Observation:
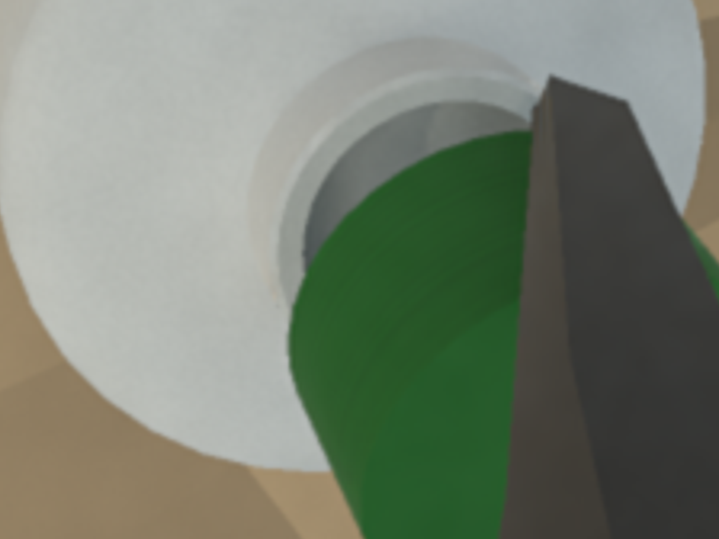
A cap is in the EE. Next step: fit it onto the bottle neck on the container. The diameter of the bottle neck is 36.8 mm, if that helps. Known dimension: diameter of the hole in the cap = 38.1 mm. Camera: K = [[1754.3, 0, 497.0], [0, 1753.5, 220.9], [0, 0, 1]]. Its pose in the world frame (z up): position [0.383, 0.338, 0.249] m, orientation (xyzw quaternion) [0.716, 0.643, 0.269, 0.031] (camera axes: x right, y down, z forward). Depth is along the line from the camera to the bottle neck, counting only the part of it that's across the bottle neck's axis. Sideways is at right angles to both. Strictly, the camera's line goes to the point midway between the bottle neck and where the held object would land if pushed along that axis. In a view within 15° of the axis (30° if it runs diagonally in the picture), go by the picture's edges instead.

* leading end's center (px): (486, 305)
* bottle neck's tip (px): (443, 237)
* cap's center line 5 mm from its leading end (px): (505, 336)
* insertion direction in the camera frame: [-0.35, -0.39, 0.85]
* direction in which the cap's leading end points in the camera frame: [-0.37, -0.55, 0.75]
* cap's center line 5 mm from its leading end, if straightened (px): (504, 328)
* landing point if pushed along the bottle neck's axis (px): (443, 251)
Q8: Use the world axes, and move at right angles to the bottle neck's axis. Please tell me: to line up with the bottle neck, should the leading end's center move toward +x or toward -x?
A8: -x
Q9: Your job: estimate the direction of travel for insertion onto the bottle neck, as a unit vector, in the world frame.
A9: [0.00, 0.00, -1.00]
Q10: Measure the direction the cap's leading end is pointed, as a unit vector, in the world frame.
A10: [-0.19, -0.03, -0.98]
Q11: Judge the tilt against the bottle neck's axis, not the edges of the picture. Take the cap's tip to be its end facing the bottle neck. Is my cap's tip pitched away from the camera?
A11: No.
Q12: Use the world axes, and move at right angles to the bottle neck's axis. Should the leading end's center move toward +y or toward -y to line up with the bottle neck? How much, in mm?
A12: 0.1 mm +y
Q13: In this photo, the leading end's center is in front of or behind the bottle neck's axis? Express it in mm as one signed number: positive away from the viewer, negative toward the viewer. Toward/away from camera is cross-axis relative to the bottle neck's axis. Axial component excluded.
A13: 1.3
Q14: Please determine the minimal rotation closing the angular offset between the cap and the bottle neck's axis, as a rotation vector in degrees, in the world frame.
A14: [2, -11, 0]
